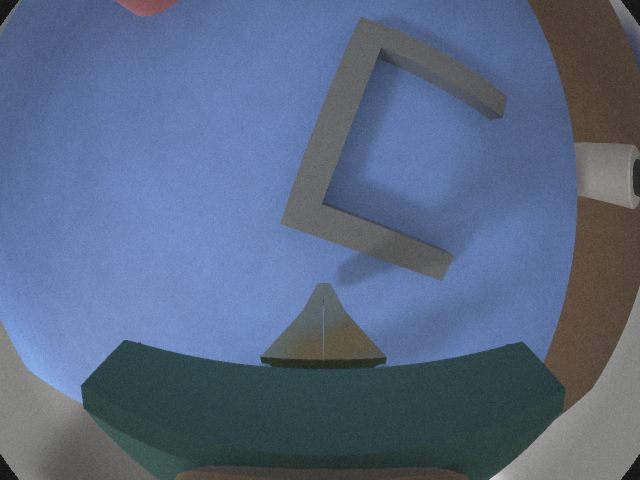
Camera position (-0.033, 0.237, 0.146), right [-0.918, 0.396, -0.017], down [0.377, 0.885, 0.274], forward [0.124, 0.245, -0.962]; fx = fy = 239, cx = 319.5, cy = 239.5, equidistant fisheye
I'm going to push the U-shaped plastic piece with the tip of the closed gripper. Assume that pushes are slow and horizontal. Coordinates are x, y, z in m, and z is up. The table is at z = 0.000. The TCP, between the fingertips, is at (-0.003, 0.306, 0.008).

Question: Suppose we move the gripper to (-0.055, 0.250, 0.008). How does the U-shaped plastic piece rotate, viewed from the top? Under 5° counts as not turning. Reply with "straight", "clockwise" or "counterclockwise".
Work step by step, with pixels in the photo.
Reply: The push goes from (323, 292) to (369, 179).
In the photo, it goes mostly up.
The center of mass is at (387, 136).
The push's line passes through the center of mass.
Pushing up, through the center of mass, slides it with almost no turn.
Answer: straight
